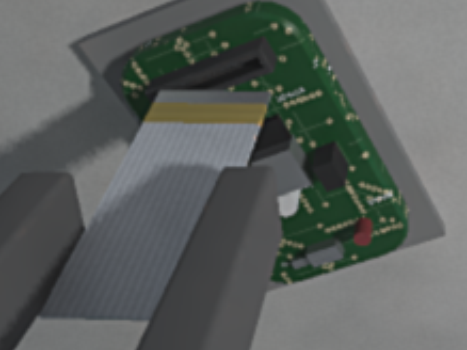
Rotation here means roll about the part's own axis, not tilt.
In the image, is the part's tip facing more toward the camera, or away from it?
Away
